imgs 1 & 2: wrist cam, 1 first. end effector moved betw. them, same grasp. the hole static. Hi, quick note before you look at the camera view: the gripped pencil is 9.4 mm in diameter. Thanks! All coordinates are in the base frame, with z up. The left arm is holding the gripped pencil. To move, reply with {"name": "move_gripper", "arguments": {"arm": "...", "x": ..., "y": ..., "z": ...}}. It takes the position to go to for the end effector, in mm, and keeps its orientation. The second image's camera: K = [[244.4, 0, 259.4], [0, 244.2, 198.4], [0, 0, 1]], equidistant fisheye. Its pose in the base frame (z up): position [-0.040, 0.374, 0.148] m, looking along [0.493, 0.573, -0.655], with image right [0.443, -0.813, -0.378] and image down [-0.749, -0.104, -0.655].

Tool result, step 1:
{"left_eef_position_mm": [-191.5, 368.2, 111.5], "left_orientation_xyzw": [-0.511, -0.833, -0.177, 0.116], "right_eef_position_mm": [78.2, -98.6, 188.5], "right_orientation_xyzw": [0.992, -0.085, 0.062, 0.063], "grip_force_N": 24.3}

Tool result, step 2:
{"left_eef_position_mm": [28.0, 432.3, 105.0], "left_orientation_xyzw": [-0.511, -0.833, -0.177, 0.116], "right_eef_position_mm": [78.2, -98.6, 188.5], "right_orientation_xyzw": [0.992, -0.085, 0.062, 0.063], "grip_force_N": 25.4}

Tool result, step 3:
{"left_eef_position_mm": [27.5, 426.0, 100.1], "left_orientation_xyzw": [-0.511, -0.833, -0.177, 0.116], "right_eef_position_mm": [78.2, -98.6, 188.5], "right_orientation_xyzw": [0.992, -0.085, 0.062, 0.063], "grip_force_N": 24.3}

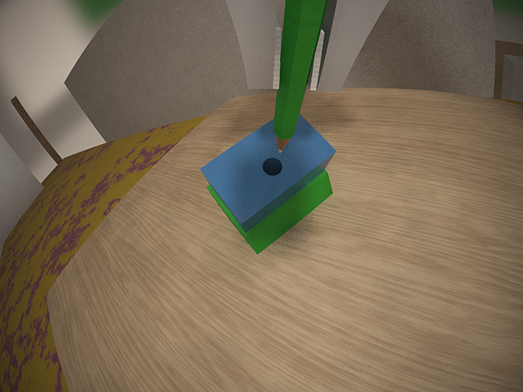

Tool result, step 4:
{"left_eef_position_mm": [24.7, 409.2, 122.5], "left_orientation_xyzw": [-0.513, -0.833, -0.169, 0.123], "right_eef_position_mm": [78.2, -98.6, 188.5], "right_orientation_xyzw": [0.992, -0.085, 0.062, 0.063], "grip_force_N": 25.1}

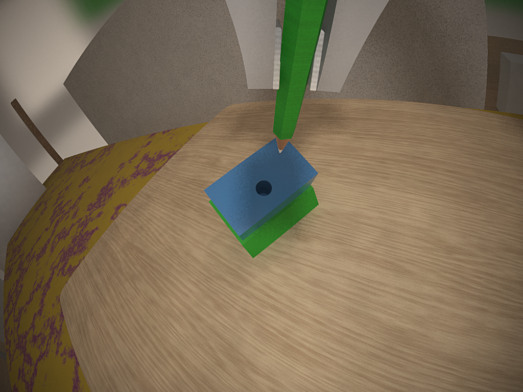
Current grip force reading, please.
25.1 N
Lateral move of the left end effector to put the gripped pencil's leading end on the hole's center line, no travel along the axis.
{"name": "move_gripper", "arguments": {"arm": "left", "x": 14.6, "y": 413.3, "z": 121.5}}
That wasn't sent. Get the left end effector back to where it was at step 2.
{"name": "move_gripper", "arguments": {"arm": "left", "x": 28.0, "y": 432.3, "z": 105.0}}
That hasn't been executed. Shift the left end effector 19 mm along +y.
{"name": "move_gripper", "arguments": {"arm": "left", "x": 24.7, "y": 428.2, "z": 122.5}}
